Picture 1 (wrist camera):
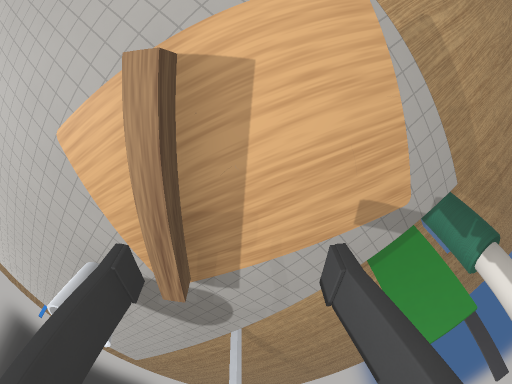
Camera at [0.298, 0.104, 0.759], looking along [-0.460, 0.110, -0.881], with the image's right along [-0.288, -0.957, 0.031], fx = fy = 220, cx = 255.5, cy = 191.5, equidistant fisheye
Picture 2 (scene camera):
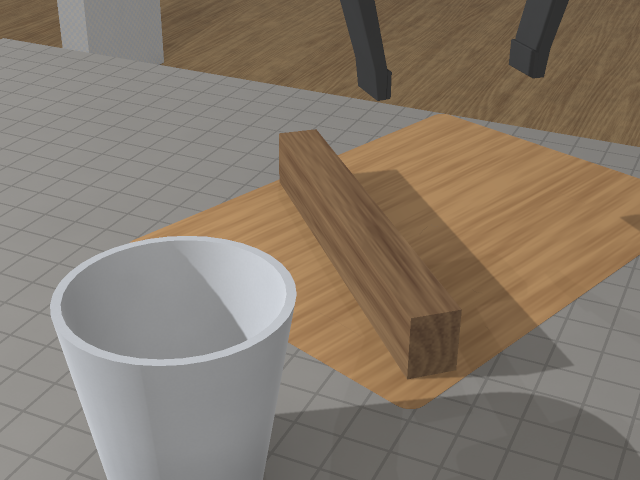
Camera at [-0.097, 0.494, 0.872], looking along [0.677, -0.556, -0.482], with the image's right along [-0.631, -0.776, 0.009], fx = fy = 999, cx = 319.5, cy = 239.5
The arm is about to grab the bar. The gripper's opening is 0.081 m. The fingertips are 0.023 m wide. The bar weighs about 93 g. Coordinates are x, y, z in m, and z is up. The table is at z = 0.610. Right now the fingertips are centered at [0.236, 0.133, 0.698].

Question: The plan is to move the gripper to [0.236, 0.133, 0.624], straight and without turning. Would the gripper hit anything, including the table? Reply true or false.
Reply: true

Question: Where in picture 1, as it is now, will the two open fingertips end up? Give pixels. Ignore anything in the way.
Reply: [178, 187] and [293, 186]

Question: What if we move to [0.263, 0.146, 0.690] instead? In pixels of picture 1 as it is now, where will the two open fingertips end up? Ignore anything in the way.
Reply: [92, 211] and [276, 212]

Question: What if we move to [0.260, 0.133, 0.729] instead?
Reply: [66, 277] and [346, 291]

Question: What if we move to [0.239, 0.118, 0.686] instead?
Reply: [168, 235] and [348, 231]

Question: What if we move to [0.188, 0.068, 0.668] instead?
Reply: [294, 260] and [403, 248]
